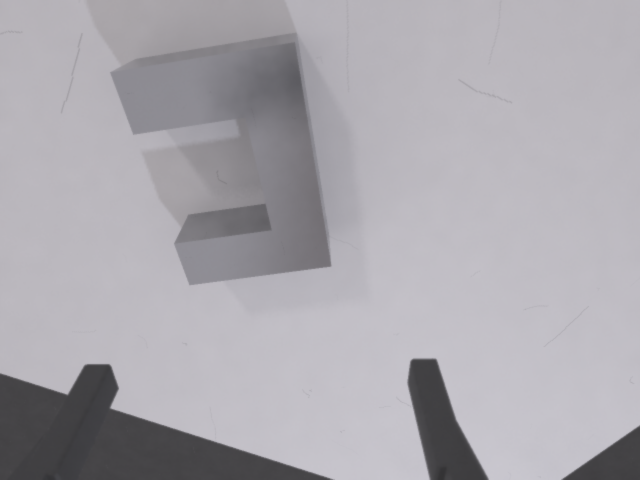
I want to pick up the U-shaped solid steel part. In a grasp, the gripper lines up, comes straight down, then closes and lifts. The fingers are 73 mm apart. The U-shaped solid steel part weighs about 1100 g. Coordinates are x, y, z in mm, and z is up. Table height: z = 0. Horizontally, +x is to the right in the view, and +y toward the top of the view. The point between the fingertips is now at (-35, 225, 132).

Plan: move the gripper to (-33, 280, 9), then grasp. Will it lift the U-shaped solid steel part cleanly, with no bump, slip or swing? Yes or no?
No
